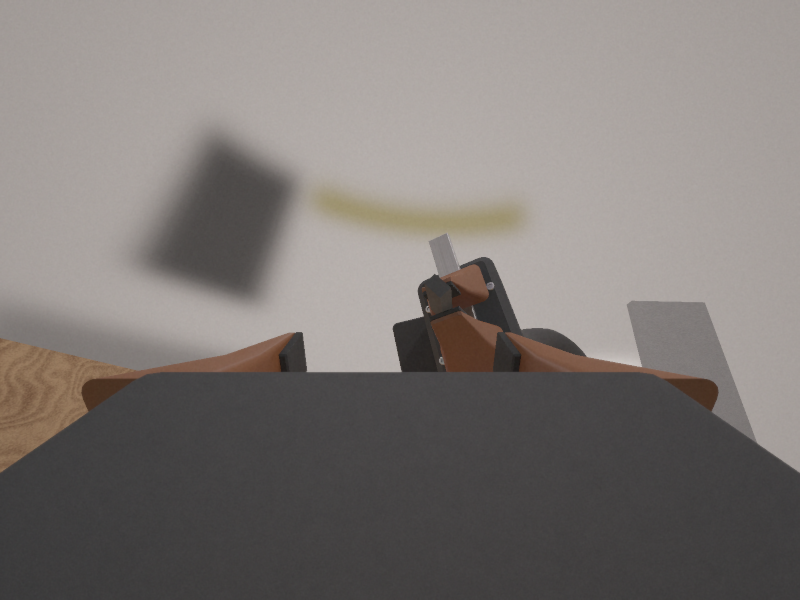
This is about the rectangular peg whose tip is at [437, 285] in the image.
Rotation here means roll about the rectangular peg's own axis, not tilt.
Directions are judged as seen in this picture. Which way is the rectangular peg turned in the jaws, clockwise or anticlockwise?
Anticlockwise
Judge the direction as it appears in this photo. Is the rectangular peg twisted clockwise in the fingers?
No
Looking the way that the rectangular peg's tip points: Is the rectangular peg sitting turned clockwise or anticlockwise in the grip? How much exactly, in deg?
Clockwise, 30°
